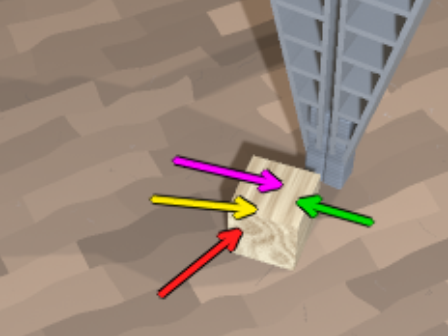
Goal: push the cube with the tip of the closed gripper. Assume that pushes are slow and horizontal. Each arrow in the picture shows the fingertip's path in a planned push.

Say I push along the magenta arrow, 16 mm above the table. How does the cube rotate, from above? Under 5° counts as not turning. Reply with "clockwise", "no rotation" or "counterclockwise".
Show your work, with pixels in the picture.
The push goes from [176, 160] to [278, 184].
In the picture, it goes mostly right.
The center of mass is at [273, 213].
The push's line passes above the center of mass.
Pushing right, above the center of mass, turns it clockwise.
Answer: clockwise
